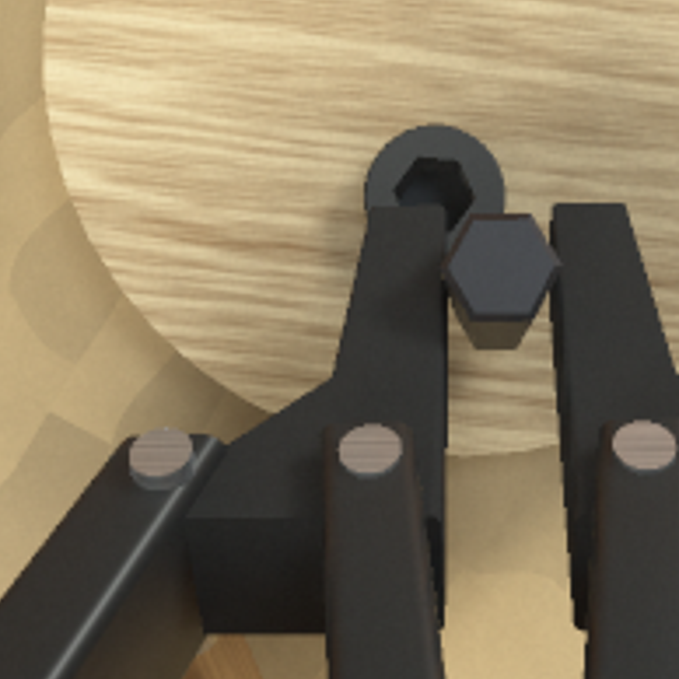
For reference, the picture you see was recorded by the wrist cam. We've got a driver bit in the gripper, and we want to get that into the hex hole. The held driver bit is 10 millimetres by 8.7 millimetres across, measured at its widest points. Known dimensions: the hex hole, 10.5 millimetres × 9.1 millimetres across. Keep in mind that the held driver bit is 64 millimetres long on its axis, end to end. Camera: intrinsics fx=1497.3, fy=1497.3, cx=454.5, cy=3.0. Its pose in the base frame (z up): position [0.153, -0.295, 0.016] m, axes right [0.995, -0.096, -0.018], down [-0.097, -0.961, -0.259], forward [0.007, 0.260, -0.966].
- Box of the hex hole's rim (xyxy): [394, 156, 473, 232]

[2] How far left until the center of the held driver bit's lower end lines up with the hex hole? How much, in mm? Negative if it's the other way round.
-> 7.5

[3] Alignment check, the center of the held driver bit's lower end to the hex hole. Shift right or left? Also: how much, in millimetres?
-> 7.5 mm left

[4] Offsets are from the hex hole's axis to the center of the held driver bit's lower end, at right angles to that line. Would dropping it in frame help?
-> No

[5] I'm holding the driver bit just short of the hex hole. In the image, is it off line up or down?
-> down
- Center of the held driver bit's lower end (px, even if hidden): (495, 313)

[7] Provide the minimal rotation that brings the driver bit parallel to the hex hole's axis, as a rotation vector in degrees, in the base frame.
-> [0, 0, 0]
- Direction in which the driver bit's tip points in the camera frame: [0.02, 0.26, 0.97]
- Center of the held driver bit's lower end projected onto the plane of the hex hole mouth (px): (495, 313)

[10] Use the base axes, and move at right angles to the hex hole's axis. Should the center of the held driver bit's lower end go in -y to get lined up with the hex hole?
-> No

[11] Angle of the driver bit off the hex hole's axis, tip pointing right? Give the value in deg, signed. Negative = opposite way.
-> 0

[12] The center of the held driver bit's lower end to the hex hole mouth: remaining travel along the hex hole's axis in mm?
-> Unclear from nearly end-on: about 0 to 9 mm. A side view would settle it.
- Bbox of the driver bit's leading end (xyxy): [462, 282, 528, 344]
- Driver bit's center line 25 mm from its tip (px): (497, 299)
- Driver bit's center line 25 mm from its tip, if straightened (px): (497, 299)

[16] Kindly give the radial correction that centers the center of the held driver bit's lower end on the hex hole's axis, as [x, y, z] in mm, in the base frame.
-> [-6.1, 15.3, 0.0]
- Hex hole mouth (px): (434, 194)
